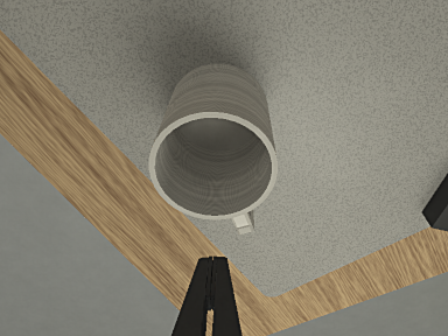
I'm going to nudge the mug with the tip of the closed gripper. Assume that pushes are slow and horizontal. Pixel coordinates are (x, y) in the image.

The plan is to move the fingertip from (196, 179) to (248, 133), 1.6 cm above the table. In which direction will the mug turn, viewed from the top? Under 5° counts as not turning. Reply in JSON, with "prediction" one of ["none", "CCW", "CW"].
{"prediction": "CCW"}
